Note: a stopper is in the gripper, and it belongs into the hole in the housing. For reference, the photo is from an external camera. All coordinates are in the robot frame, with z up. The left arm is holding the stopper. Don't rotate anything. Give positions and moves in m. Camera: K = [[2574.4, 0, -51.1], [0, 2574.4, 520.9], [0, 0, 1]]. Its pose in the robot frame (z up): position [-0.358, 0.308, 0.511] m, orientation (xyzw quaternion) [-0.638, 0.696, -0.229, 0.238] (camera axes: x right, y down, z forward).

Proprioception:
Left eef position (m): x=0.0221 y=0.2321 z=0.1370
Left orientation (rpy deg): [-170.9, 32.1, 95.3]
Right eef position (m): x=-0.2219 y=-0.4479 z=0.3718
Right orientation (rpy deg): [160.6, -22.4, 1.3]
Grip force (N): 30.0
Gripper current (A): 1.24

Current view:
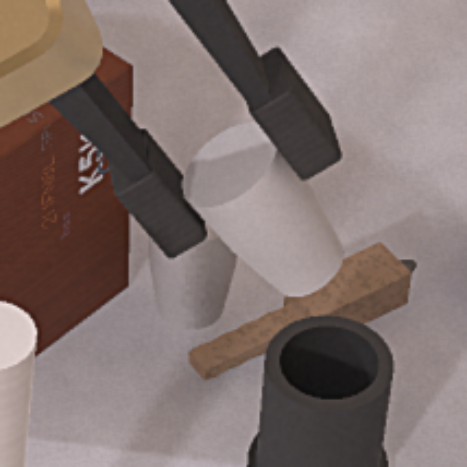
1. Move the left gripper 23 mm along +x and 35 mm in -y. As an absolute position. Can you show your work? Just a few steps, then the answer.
Now at x=0.0221 y=0.2321 z=0.1370
Move by x=0.0230 y=-0.0350 z=0.0000
x: 0.0221 + 0.0230 = 0.0451
y: 0.2321 - 0.0350 = 0.1971
z: 0.1370 + 0.0000 = 0.1370
=> x=0.0451 y=0.1971 z=0.1370

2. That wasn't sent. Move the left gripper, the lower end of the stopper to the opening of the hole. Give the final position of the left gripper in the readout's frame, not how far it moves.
x=0.0226 y=0.2255 z=0.1054
